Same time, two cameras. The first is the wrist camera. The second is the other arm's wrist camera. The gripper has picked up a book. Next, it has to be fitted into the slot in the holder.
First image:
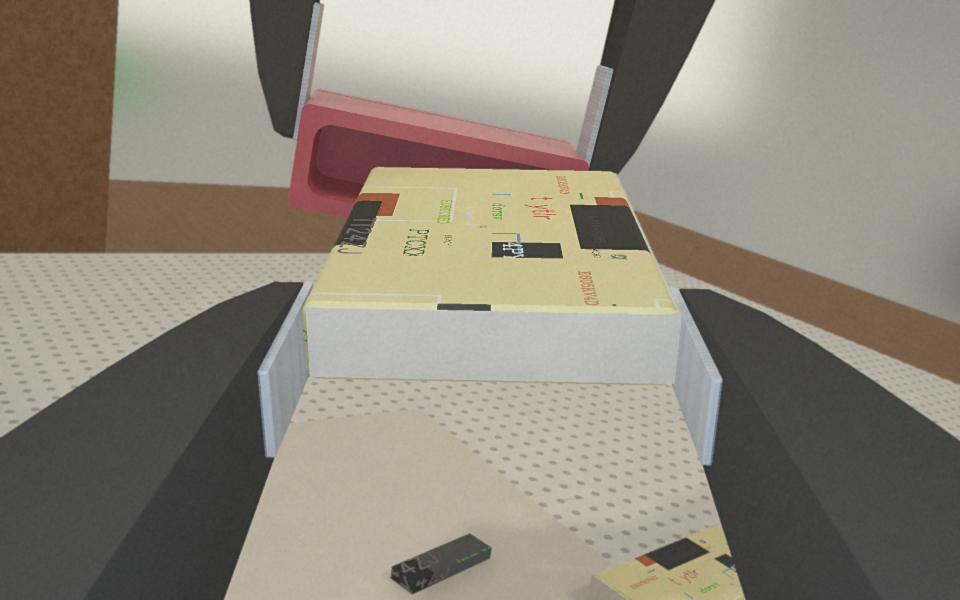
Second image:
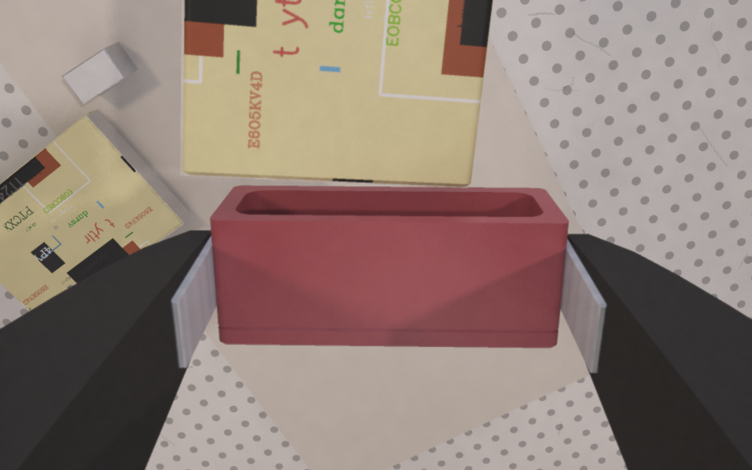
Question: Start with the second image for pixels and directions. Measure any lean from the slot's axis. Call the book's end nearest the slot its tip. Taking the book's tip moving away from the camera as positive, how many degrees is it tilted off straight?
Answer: -3°

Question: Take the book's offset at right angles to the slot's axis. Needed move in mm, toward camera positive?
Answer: -1 mm

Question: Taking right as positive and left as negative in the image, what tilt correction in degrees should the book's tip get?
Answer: 5°

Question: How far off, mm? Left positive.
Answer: 16 mm

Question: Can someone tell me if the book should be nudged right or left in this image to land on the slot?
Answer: It should be nudged right.

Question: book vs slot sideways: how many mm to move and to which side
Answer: 16 mm, right
